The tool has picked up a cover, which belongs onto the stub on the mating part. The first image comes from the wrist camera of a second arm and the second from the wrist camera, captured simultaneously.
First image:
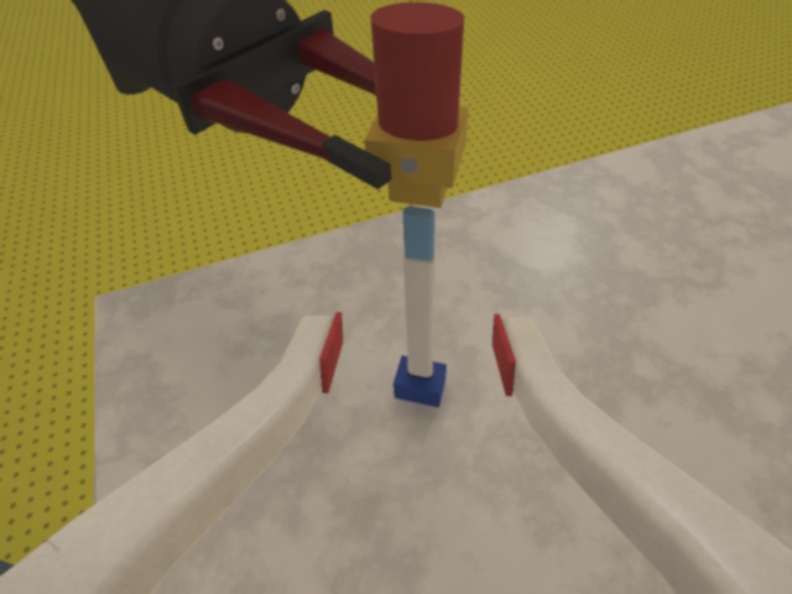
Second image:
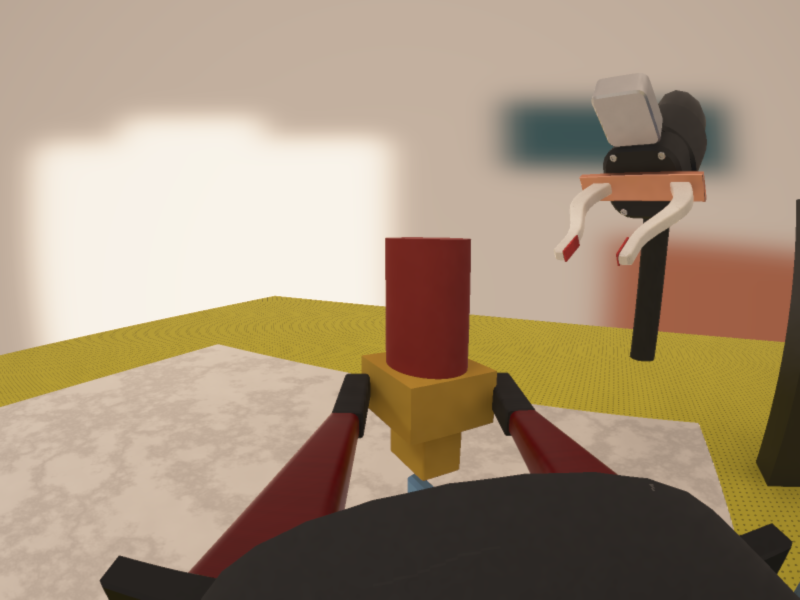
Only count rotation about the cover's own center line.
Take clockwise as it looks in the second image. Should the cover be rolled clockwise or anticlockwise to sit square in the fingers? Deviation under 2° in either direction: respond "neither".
clockwise
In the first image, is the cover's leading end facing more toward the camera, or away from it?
away
